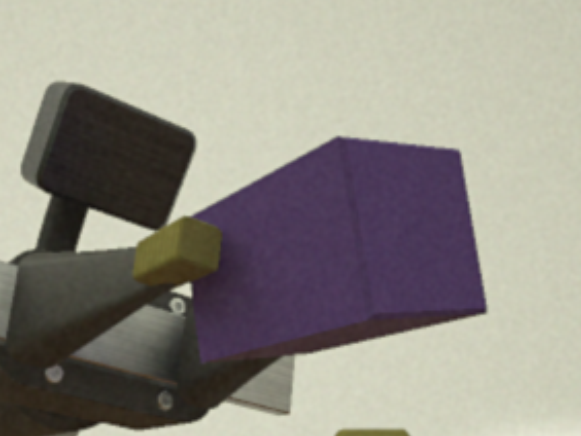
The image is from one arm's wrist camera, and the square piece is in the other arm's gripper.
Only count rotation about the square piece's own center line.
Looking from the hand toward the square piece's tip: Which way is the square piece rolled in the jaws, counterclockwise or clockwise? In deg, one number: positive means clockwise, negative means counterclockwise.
+17
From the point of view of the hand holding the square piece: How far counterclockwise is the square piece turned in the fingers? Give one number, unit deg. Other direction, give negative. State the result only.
-17
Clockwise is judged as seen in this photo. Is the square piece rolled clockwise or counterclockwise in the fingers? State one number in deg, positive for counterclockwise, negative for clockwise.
+17
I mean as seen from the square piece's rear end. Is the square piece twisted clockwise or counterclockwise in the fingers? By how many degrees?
Clockwise, 17 degrees
